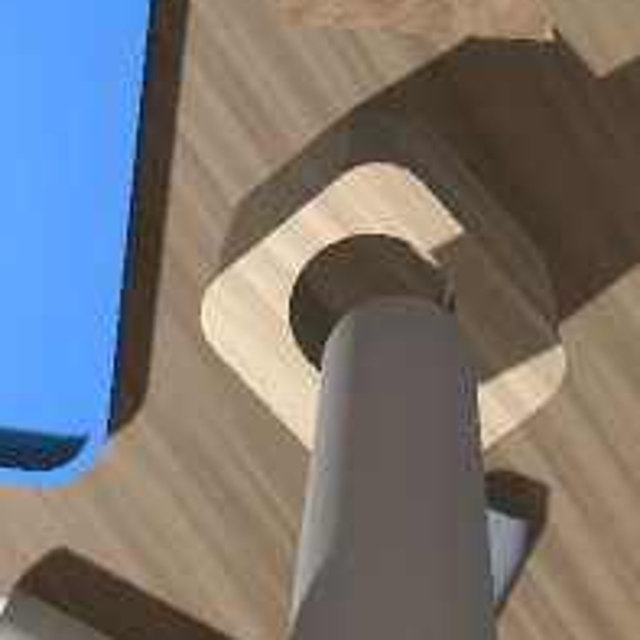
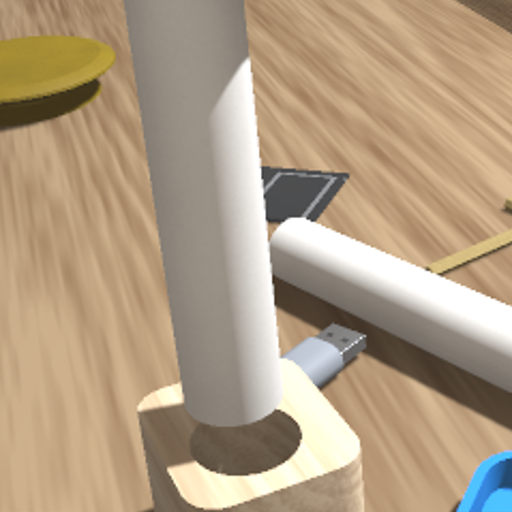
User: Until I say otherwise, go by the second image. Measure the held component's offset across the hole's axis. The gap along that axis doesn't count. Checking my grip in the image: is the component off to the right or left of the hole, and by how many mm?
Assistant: Left, 1.4 mm
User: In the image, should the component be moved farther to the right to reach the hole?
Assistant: Yes
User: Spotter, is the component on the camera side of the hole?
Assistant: No
